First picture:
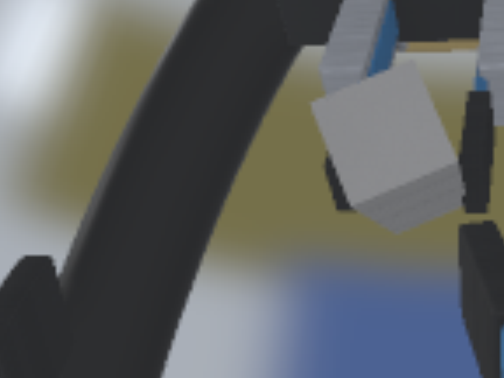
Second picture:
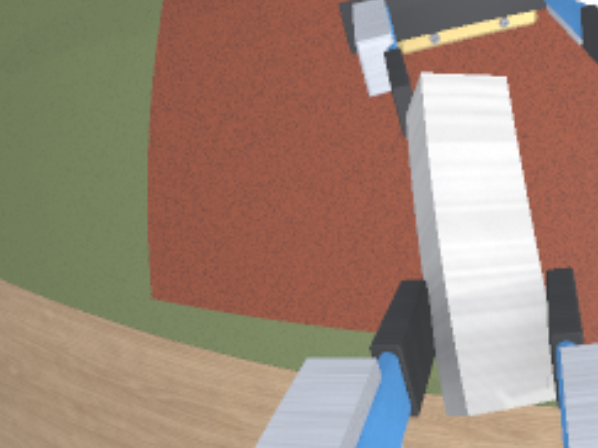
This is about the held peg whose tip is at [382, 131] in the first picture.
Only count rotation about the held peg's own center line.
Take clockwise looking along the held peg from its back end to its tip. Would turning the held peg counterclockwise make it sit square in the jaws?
Yes
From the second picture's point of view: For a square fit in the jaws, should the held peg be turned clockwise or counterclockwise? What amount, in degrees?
Counterclockwise, 24°
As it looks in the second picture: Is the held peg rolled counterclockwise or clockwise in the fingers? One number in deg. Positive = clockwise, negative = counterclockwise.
24
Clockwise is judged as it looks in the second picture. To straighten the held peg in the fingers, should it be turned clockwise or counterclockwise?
Counterclockwise
